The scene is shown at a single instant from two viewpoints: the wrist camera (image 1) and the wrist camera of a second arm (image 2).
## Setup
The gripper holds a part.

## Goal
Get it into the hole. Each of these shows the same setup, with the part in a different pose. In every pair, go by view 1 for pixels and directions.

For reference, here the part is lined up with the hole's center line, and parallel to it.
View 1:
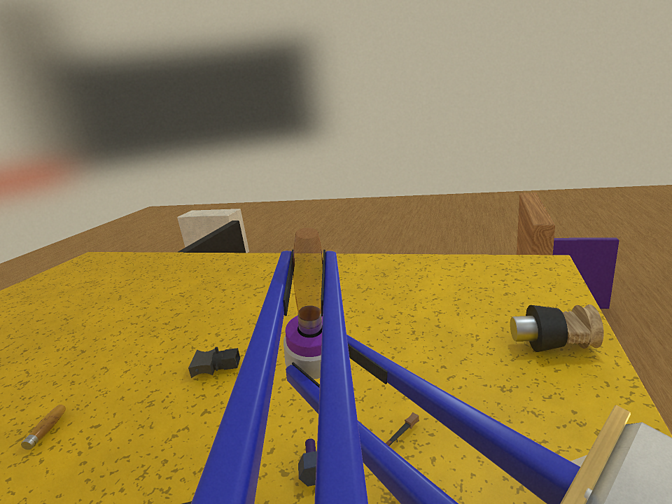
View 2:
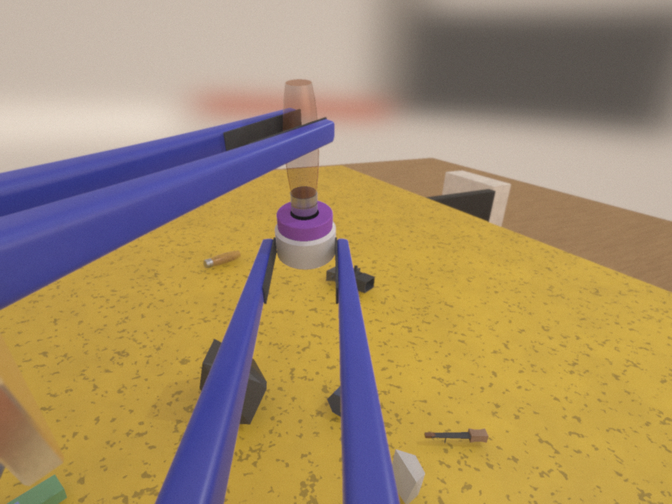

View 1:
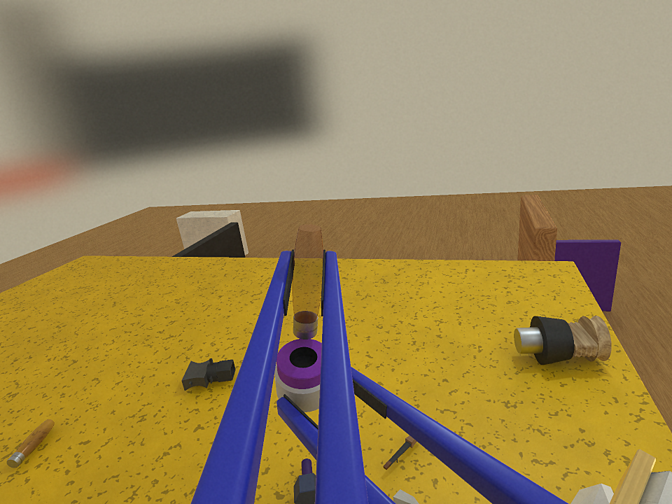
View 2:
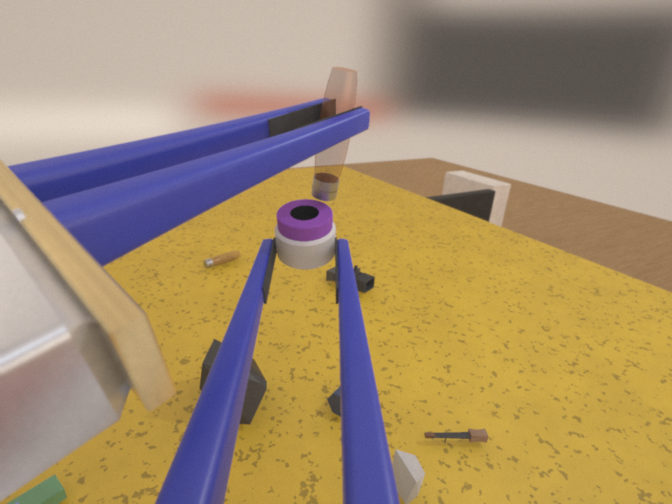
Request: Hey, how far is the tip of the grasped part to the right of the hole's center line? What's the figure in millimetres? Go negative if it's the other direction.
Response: +1.4

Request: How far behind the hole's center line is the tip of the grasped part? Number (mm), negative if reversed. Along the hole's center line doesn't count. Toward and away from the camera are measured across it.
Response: +12.8

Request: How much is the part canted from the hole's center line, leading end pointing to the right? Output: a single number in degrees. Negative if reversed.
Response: -4
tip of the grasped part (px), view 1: [305, 332]
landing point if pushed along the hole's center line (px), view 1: [305, 338]

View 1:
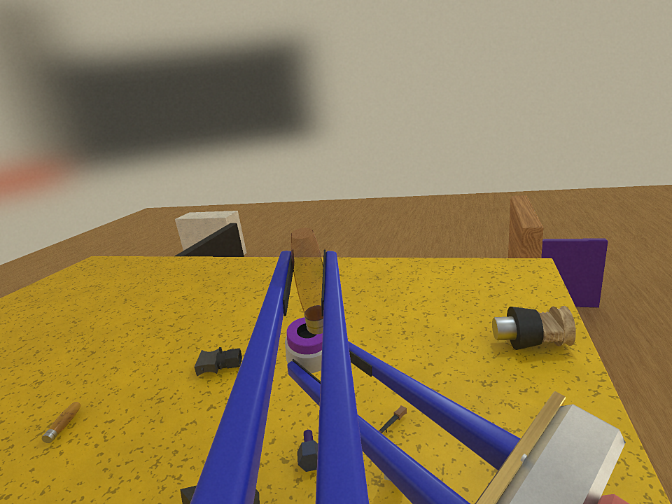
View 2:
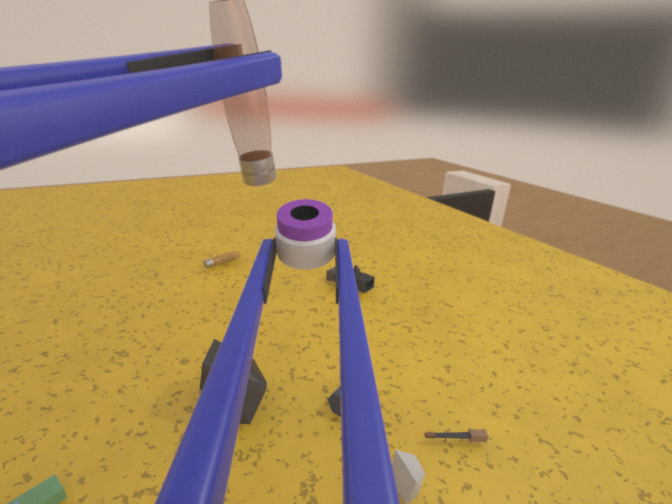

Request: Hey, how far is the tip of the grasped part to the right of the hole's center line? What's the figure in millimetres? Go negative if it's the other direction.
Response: +6.3

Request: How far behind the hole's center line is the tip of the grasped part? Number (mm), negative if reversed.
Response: -29.3

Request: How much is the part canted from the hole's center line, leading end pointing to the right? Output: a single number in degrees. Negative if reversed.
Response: +7
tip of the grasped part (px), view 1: [318, 326]
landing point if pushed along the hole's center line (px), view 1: [319, 366]
